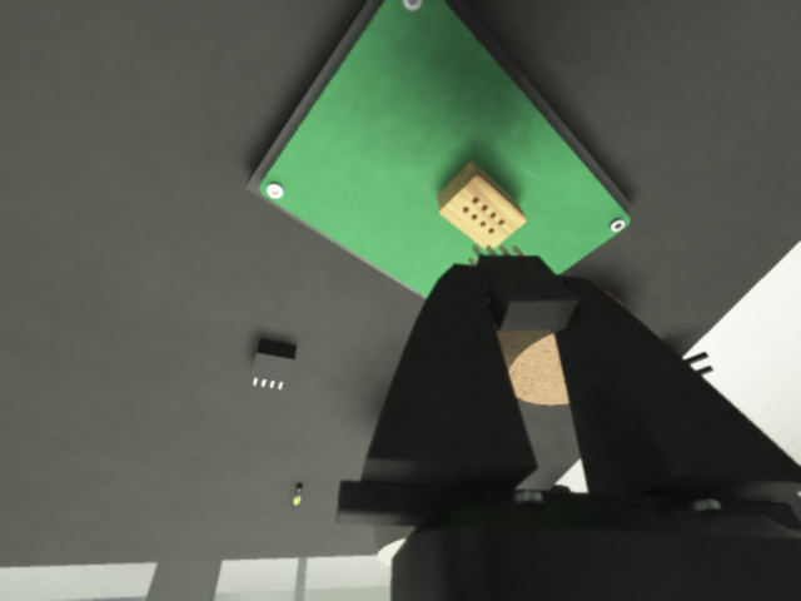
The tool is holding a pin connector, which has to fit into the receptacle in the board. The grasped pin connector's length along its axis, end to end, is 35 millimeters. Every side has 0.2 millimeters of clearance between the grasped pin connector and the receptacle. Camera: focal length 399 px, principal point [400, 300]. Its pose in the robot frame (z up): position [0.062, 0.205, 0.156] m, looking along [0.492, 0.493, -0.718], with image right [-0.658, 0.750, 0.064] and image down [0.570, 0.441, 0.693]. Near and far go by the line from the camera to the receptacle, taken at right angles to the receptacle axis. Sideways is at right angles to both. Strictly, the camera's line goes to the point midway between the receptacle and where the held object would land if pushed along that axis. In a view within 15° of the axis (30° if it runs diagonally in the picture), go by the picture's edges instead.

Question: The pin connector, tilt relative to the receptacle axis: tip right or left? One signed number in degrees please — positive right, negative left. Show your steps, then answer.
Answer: Tip at [492, 253]
30 mm back along its center line: [531, 305]
If it were straight, that would be at [516, 315]
The difference has a component of 17.9 px right
At about 3.52 px/mm, that's 17.9 / 3.52 = 5.1 mm
Its rear end leans asin(5.1 / 30) = 10° that way, so its tip points left
=> -10

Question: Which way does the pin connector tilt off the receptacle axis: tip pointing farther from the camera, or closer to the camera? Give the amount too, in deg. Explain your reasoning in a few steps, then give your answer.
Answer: If it were straight, the pin connector would be seen about 41° from end-on
It's seen about 39° from end-on
Its rear end leans 41 - 39 = 2° closer to the camera, so its tip points farther from the camera
=> farther, 2 degrees

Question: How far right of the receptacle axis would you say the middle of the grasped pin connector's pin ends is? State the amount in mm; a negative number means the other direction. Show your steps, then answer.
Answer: Tip at [492, 253], receptacle at [484, 216]
Gap along the axis ≈ 22.0 mm
Pushed straight in, it lands at [479, 219]
Its miss has a component of 5.1 px left
Scale that way ≈ 2.66 px/mm
Offset = 5.1 / 2.66 = 1.9 mm
=> -1.9

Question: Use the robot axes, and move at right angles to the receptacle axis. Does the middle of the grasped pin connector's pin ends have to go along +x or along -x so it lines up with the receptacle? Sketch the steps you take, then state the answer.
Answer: Move right ≈ 1.9 mm, along [-0.92, 0.40, 0.00]
Move farther from the camera ≈ -0.7 mm, along [0.40, 0.92, 0.00]
x: 1.9 × -0.92 + -0.7 × 0.4 = -2.0 mm
=> -x

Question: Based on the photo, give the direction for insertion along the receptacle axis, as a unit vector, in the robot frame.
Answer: [0.00, 0.00, -1.00]

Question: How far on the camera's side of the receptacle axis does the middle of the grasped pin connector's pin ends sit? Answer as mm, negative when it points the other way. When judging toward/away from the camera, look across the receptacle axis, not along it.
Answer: -0.7

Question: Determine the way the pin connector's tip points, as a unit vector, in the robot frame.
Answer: [0.17, -0.03, -0.98]

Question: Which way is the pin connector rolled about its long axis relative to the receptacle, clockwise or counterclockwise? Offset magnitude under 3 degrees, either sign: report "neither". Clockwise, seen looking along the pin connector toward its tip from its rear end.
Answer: counterclockwise

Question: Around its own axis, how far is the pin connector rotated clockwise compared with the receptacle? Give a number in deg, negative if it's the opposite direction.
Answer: -33
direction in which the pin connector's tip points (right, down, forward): [-0.20, -0.60, 0.78]
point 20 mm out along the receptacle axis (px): [496, 246]
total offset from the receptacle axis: 2.0 mm
